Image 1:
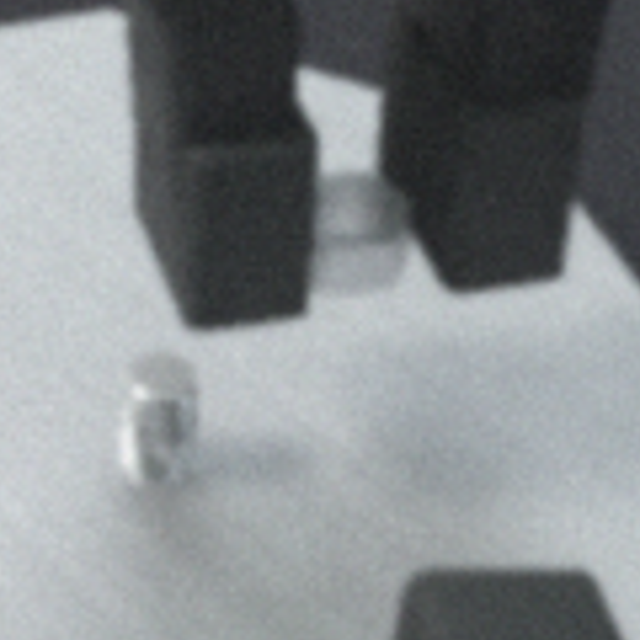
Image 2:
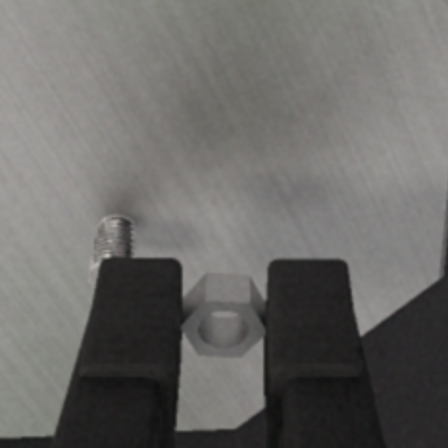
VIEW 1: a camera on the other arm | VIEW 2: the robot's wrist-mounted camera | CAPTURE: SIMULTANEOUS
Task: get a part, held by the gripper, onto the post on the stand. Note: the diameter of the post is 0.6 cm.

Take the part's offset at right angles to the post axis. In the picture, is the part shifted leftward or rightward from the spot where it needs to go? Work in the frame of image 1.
It's shifted rightward.
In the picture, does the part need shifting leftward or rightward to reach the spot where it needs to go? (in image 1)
It needs shifting leftward.
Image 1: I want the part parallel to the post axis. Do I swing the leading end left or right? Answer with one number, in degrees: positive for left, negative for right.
0
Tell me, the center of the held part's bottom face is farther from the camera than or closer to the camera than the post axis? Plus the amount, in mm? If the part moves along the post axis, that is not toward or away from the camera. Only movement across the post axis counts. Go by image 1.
farther, 8 mm
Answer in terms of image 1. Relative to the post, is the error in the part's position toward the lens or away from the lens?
Away from the lens
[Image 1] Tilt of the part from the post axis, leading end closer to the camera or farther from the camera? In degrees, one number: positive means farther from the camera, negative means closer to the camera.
0
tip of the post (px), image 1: (161, 373)
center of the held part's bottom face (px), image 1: (343, 258)
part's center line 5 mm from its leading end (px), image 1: (347, 209)
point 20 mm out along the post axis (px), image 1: (166, 175)
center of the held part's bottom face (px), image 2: (224, 299)
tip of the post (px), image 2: (109, 278)
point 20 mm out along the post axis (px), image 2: (87, 400)
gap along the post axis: 7 mm
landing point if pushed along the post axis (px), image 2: (225, 262)
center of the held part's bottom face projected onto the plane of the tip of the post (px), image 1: (338, 322)
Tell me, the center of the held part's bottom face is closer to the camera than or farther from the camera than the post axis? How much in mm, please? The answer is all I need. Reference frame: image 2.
closer, 4 mm
